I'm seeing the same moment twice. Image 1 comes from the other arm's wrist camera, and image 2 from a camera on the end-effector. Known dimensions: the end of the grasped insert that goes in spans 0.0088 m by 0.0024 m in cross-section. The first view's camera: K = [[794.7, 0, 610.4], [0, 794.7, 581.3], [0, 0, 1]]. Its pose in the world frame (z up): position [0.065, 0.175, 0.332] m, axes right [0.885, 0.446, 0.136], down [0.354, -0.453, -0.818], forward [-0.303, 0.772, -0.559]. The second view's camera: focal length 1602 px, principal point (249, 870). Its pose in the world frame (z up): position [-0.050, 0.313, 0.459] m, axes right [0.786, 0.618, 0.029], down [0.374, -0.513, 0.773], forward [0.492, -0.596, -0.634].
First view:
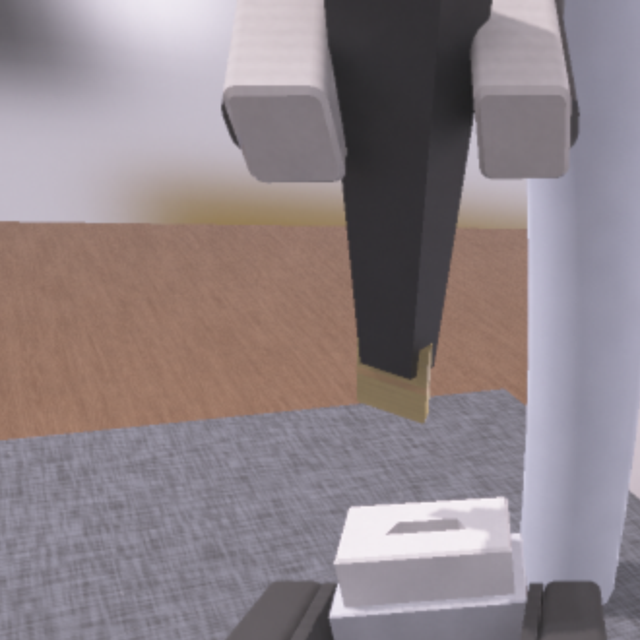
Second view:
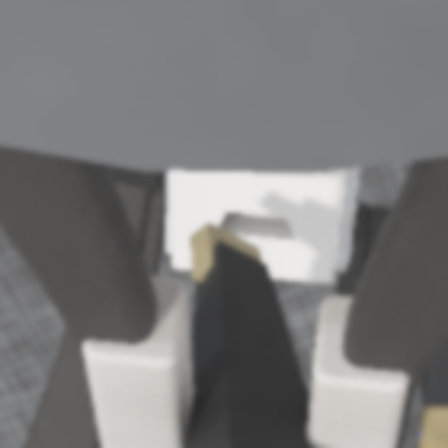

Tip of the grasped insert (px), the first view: (396, 409)
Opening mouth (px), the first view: (426, 526)
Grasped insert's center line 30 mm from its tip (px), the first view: (405, 109)
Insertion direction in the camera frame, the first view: [0.00, 0.83, 0.55]
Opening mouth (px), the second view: (255, 225)
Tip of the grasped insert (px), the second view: (228, 242)
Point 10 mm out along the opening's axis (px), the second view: (247, 267)
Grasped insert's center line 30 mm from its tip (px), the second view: (248, 412)
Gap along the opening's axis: 1.30 cm
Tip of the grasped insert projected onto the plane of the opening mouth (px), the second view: (240, 187)
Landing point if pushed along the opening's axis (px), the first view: (411, 510)

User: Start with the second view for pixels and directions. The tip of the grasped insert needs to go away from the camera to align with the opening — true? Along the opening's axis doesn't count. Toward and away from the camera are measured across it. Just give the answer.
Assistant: Yes

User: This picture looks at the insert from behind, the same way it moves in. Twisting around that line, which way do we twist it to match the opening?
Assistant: Counterclockwise.

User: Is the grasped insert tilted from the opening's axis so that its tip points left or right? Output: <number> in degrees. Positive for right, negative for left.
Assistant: -10

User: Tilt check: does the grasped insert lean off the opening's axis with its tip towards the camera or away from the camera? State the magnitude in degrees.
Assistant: Towards, 2°

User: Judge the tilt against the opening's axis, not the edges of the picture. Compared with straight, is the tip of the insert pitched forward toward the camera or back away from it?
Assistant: The tip is pitched forward toward the camera.
